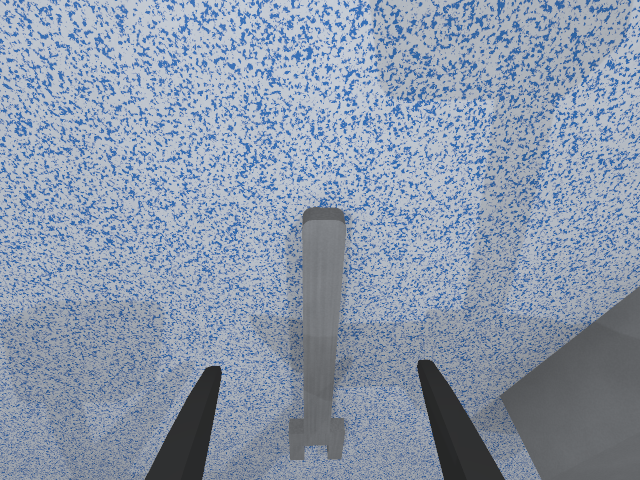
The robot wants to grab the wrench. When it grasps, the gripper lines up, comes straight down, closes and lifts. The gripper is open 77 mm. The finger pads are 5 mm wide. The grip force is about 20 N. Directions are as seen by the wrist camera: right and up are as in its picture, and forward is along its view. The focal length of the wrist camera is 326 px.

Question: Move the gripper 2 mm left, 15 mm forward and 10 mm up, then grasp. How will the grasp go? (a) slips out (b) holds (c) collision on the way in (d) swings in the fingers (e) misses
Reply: e

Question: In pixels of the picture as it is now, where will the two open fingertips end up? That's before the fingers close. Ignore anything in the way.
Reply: (226, 332) and (402, 327)

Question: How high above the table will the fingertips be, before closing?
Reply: 14 mm

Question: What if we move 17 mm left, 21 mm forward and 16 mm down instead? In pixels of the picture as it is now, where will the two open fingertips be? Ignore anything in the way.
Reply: (197, 385) and (367, 380)

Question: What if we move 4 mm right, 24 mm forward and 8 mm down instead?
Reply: (245, 366) and (411, 361)

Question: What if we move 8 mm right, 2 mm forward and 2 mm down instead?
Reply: (243, 372) and (437, 366)
